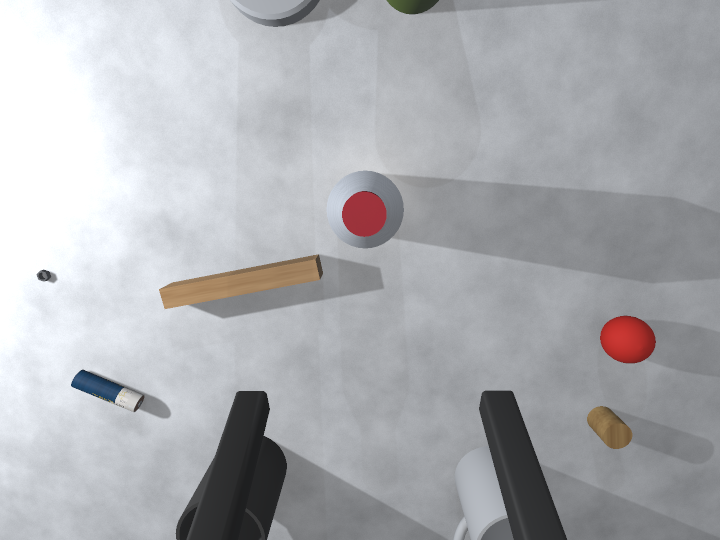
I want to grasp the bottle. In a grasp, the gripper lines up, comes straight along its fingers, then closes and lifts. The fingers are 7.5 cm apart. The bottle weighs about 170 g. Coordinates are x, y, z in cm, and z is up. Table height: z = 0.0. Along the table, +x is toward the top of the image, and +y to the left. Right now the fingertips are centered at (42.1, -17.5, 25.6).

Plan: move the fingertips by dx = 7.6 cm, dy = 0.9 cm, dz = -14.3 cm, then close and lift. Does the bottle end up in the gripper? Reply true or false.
false

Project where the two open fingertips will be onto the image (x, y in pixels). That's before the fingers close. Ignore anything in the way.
(301, 181) and (417, 179)

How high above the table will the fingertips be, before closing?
11.2 cm

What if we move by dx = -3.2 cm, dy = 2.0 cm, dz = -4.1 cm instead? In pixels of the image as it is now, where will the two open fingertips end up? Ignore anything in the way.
(249, 418) and (410, 418)

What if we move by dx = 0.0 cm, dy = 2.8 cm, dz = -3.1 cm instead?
(220, 362) and (394, 362)

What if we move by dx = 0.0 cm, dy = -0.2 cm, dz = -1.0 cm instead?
(279, 386) and (478, 385)
